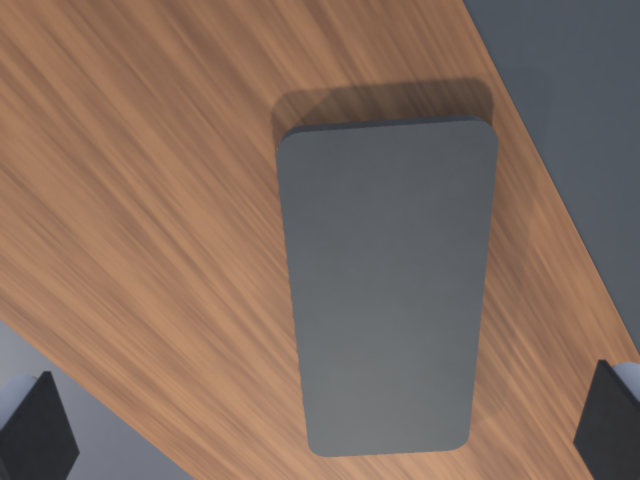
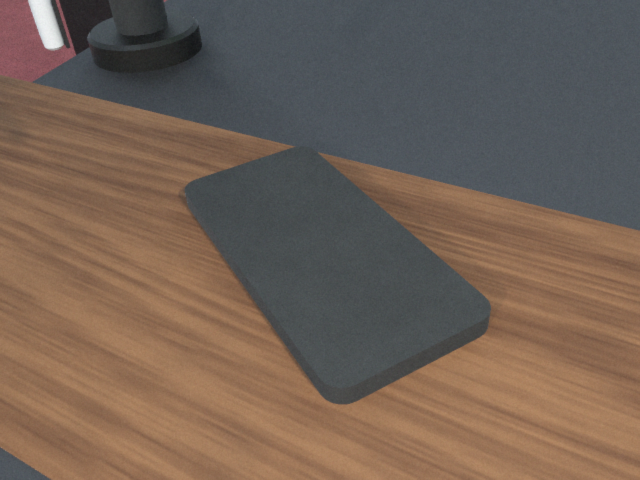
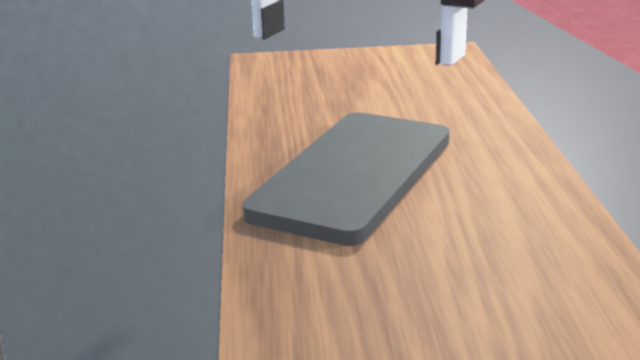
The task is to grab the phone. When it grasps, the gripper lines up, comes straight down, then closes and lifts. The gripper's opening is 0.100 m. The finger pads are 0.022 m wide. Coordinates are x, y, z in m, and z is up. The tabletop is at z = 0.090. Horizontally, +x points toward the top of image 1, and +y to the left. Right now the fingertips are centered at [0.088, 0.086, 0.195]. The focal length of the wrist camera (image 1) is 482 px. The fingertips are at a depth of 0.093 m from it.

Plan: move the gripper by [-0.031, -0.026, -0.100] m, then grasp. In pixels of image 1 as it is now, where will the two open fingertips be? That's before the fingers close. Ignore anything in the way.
[262, 279] and [507, 274]

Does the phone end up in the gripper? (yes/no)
yes

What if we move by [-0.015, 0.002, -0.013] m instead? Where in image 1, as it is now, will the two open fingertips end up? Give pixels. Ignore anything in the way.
[99, 419] and [531, 410]

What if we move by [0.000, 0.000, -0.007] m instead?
[82, 387] and [567, 377]

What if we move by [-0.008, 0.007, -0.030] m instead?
[102, 344] and [490, 336]

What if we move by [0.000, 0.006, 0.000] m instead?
[36, 413] and [553, 402]

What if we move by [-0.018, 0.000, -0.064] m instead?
[169, 303] and [473, 297]
